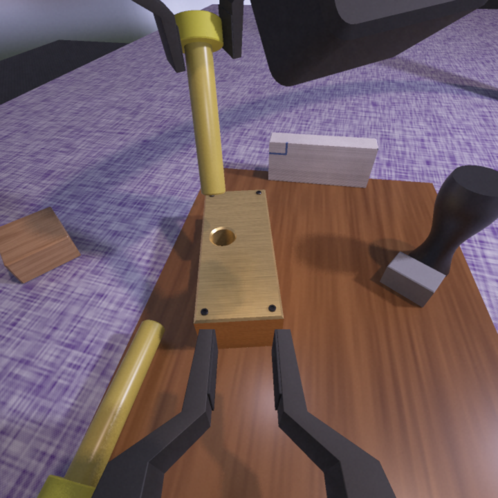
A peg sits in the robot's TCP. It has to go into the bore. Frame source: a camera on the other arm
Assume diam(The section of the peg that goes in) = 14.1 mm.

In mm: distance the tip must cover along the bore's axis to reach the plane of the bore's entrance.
31.5 mm

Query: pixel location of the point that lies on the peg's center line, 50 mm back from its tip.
x=203, y=98

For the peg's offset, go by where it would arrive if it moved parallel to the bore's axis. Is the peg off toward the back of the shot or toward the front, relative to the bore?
Toward the back

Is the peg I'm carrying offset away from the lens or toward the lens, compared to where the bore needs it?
It's offset away from the lens.

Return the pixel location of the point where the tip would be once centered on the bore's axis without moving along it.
x=218, y=197

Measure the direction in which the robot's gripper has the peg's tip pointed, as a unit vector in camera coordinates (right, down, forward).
[0.07, 0.95, 0.32]

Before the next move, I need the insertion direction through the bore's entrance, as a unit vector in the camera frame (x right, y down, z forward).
[0.02, 0.68, 0.73]

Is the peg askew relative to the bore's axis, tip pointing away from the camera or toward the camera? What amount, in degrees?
Toward, 29°

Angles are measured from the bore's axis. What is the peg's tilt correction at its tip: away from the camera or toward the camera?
The tip needs 29° away from the camera.

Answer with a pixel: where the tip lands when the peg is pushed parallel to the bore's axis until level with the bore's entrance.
x=219, y=232

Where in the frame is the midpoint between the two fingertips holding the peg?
x=204, y=58

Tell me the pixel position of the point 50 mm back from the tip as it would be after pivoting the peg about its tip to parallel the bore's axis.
x=201, y=104

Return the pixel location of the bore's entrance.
x=222, y=236
